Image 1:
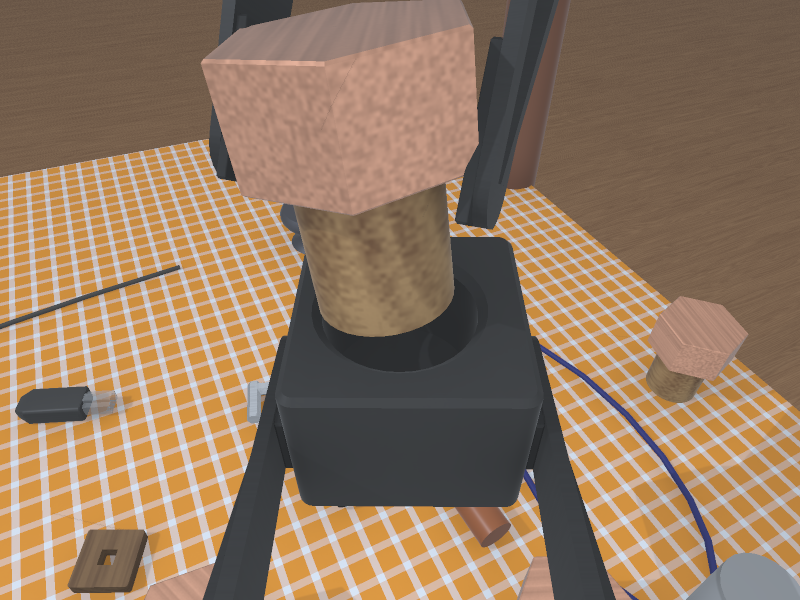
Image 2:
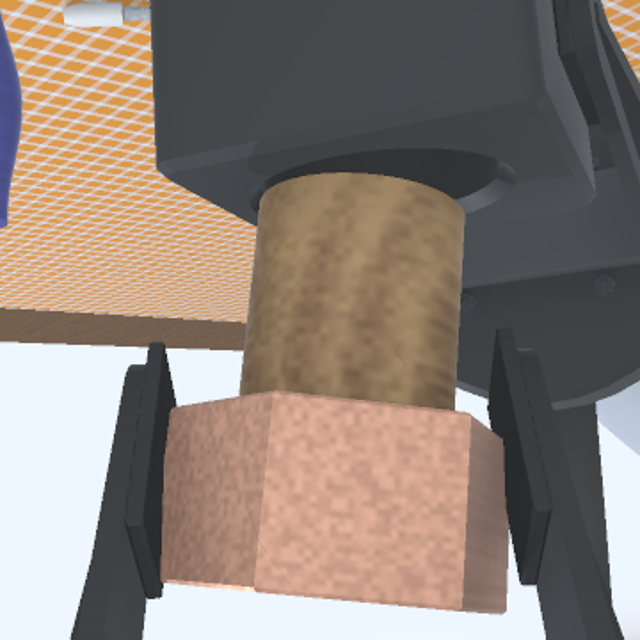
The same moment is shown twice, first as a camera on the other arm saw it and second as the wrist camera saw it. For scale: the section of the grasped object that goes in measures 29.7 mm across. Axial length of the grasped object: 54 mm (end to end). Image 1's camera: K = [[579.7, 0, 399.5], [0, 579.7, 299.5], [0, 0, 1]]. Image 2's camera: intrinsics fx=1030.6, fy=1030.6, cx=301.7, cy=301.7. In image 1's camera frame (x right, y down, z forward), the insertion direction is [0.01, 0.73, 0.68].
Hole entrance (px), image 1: x=399, y=305
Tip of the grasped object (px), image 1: x=386, y=293
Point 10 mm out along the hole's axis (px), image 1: x=399, y=270
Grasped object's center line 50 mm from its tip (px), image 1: x=345, y=51
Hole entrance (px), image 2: x=381, y=194
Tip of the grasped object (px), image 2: x=361, y=213
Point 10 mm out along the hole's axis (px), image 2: x=387, y=261
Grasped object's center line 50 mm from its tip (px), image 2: x=333, y=567
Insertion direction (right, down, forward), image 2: [-0.06, -0.98, 0.20]
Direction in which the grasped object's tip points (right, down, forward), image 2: [0.09, -0.96, 0.27]
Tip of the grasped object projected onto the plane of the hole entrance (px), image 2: x=360, y=196
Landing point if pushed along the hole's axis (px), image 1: x=386, y=302

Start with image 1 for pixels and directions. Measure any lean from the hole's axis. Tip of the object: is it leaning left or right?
Right.

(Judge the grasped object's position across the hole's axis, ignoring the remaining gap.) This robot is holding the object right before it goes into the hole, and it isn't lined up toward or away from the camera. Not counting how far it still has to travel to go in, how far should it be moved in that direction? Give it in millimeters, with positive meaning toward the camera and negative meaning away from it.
+1.2 mm

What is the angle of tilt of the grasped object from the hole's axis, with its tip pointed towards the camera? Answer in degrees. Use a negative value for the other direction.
+8
